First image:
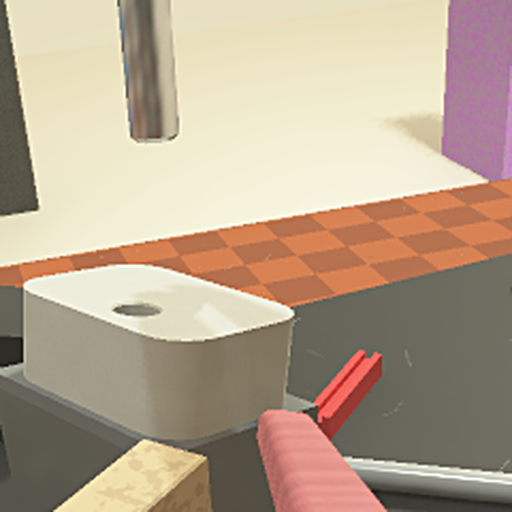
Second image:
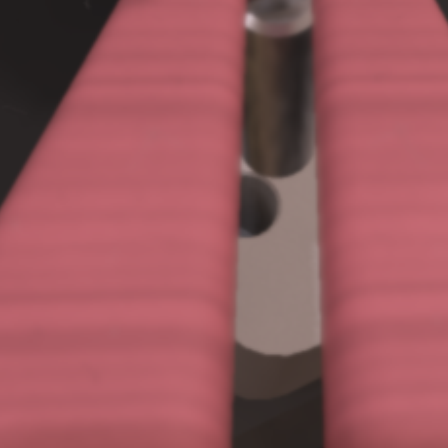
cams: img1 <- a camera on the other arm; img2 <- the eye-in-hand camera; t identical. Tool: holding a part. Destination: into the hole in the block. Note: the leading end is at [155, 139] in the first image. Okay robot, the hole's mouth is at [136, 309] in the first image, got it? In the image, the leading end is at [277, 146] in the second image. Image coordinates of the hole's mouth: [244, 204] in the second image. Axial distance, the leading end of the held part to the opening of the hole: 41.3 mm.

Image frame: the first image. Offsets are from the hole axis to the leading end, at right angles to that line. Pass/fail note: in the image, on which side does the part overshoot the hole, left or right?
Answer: Right
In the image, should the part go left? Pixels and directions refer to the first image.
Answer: Yes
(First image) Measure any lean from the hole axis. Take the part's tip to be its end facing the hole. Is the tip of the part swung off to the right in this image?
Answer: Yes.
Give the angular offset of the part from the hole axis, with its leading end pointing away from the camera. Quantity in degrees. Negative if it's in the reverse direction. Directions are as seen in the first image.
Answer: 2.9
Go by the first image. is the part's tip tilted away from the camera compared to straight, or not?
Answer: yes
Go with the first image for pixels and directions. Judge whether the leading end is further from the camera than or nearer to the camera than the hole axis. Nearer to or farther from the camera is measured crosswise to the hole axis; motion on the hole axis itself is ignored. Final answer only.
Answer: Nearer
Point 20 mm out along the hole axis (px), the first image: [139, 227]
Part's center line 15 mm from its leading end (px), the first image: [149, 67]
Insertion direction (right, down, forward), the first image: [-0.06, 0.91, 0.41]
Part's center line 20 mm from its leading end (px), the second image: [277, 79]
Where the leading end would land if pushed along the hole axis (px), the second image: [243, 256]
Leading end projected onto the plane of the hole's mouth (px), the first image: [147, 320]
